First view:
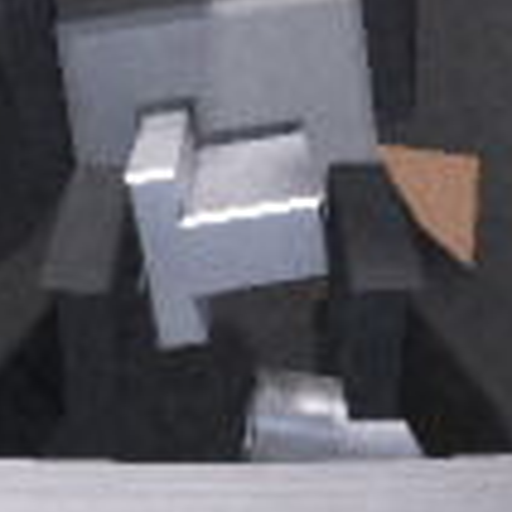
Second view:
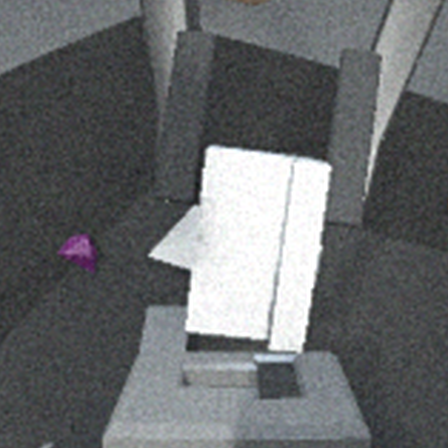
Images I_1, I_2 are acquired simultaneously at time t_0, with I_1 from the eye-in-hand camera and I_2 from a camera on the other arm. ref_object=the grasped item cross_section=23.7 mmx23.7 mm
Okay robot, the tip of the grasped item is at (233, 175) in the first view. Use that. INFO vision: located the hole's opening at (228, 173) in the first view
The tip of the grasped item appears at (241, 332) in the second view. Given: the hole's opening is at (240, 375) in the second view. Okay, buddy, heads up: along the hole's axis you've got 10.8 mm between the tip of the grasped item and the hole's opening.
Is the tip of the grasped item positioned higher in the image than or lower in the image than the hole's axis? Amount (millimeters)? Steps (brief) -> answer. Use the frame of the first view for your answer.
Leading end at (233, 175), hole at (228, 173)
Gap along the axis ≈ 10.8 mm
Pushed straight in, it lands at (225, 160)
Its miss has a component of 12.3 px toward the top of the picture
Scale that way ≈ 5.82 px/mm
Offset = 12.3 / 5.82 = 2.1 mm
Final answer: 2.1 mm higher

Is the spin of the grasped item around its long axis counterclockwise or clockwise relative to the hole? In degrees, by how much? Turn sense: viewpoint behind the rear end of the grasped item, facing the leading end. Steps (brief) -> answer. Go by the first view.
Across its leading end, its midline runs from (164, 186) to (303, 164)
Matched to the hole, that would run from (163, 184) to (303, 166)
So it's rolled about 2° counterclockwise
Final answer: 2° counterclockwise

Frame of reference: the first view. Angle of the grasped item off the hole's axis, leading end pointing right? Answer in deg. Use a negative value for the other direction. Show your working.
Leading end at (233, 175)
30 mm back along its center line: (233, 232)
If it were straight, that would be at (261, 228)
The difference has a component of 27.5 px left
At about 7.49 px/mm, that's 27.5 / 7.49 = 3.7 mm
Its rear end leans asin(3.7 / 30) = 7° that way, so its leading end points right
Final answer: 7
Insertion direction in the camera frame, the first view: [-0.11, -0.11, 0.99]
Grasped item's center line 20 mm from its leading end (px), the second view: (252, 242)
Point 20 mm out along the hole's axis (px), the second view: (240, 289)
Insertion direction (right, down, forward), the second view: [0.00, 0.97, 0.25]
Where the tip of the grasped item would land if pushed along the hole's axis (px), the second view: (241, 378)

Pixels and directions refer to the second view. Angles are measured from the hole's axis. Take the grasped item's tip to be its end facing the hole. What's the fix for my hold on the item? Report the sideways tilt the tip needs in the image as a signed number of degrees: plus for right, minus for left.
7°

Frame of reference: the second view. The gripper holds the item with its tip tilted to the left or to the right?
The tip is tilted to the left.
